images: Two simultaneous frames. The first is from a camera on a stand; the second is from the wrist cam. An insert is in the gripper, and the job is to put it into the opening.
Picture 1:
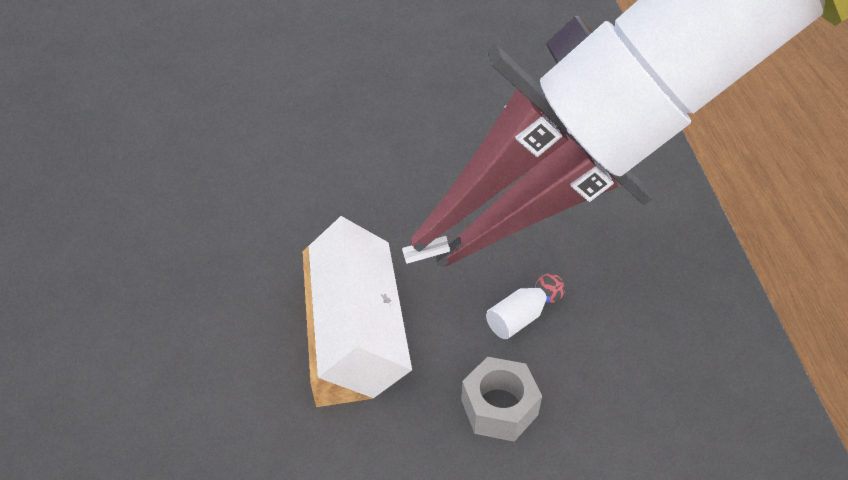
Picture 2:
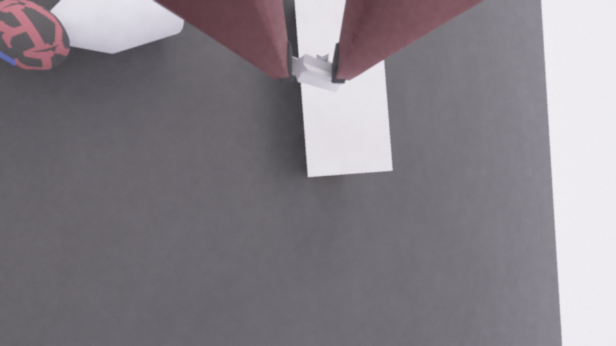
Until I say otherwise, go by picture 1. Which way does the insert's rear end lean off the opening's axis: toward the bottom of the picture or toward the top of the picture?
down
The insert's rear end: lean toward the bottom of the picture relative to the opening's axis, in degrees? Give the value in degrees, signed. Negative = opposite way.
+23.9
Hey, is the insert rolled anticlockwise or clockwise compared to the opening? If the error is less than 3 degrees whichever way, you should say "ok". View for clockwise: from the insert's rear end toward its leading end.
clockwise
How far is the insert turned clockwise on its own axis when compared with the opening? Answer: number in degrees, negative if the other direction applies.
+6.7
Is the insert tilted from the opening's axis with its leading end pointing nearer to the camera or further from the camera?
nearer
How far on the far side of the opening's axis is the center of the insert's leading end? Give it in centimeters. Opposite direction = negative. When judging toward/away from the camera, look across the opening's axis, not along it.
+0.96
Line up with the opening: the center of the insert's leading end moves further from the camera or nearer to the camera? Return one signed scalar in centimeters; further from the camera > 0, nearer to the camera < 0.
-0.96
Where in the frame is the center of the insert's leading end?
(404, 255)
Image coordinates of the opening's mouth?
(386, 299)
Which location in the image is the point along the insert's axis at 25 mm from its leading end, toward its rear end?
(444, 244)
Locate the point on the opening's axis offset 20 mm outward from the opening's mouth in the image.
(409, 280)
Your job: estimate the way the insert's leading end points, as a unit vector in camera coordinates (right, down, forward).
[-0.96, 0.27, 0.00]
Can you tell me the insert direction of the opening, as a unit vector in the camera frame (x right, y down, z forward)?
[-0.70, 0.58, 0.42]
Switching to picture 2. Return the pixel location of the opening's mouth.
(322, 62)
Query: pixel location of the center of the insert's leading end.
(336, 80)
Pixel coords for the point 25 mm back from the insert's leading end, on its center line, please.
(301, 68)
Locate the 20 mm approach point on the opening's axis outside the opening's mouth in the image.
(324, 45)
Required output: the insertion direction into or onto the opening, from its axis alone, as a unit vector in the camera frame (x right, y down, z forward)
[0.00, 0.01, 1.00]
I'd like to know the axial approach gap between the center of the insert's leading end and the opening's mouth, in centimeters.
2.28 cm
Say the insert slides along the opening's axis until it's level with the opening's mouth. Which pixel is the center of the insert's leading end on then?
(333, 94)
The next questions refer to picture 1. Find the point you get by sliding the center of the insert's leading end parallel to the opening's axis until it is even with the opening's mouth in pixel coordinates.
(378, 277)
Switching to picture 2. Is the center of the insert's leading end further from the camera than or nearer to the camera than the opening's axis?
nearer
